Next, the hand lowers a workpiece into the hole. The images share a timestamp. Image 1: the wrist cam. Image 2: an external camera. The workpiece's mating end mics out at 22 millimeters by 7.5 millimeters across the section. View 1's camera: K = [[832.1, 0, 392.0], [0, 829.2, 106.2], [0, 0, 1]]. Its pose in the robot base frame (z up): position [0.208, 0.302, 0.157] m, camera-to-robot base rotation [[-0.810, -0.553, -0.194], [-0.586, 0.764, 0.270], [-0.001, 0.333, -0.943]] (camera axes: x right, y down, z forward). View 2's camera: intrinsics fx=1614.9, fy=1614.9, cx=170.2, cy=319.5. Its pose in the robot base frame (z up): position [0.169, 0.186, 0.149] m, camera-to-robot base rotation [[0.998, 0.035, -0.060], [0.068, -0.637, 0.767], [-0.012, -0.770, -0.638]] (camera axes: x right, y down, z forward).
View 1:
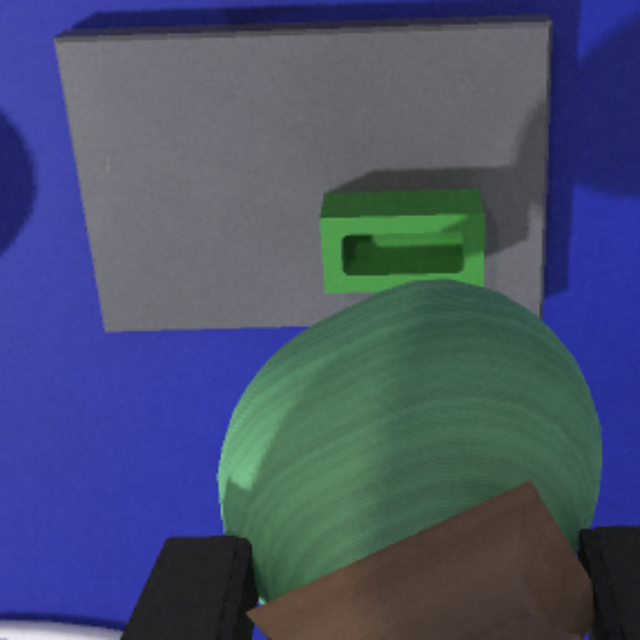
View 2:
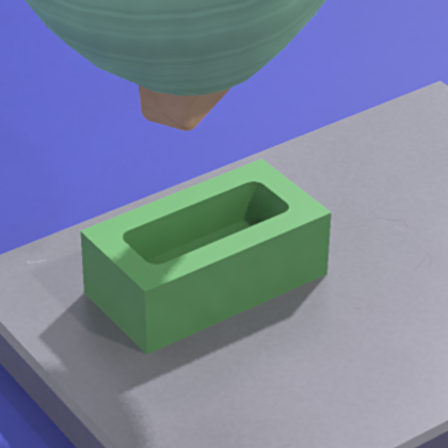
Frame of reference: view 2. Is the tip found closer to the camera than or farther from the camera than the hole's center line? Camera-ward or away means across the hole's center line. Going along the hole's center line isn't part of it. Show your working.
View 2: tip at [206, 83], hole at [206, 221]
View 1: tip at [392, 329], hole at [403, 254]
Let g be the gap along the axis, d the offset away from view 2's camera, and s the offset to the right in view 2
s ≈ -0.1 mm
In view 2 it looks 18.1 mm out along the axis: 0.81 g + 0.59 d = 18.1
In view 1 it looks -2.1 mm across the axis (right is positive): -0.57 d - 0.82 s = -2.1
Solving: g = 19.6 mm, d = 3.8 mm
=> Farther

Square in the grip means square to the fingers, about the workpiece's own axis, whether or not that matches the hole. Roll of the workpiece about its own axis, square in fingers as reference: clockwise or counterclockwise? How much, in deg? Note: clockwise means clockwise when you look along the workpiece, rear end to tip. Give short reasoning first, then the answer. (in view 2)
Across its tip, its midline runs from [182, 76] to [230, 89]
Square in the fingers, that would run from [191, 71] to [222, 95]
So it's rolled about 26° counterclockwise
=> Counterclockwise, 26°

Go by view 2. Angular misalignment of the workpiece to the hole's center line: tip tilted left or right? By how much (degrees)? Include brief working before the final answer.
Tip at [206, 83]
10 mm back along its center line: [201, 17]
If it were straight, that would be at [206, 15]
The difference has a component of 4.8 px left
At about 7.9 px/mm, that's 4.8 / 7.9 = 0.6 mm
Its rear end leans asin(0.6 / 10) = 3° that way, so its tip points right
=> Right, 3°

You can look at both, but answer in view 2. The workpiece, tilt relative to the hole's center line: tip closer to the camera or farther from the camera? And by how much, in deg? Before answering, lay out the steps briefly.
Tip at [206, 83]
10 mm back along its center line: [201, 17]
If it were straight, that would be at [206, 15]
The difference has a component of 1.8 px closer to the camera
At about 3.9 px/mm, that's 1.8 / 3.9 = 0.5 mm
Its rear end leans asin(0.5 / 10) = 3° that way, so its tip points farther from the camera
=> Farther, 3°

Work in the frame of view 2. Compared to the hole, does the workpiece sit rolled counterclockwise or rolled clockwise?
Counterclockwise

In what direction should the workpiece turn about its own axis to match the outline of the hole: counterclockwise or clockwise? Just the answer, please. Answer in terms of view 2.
Clockwise

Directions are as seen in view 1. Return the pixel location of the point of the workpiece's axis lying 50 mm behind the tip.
[426, 589]

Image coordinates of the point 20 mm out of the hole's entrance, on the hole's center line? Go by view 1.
[404, 314]

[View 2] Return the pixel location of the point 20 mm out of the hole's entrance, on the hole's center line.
[207, 95]

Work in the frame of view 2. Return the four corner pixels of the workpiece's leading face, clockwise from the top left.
[221, 37], [268, 48], [190, 132], [142, 119]

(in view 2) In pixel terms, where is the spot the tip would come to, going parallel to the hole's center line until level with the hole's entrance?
[206, 205]

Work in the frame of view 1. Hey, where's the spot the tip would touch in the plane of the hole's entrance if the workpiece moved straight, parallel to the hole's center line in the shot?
[392, 269]
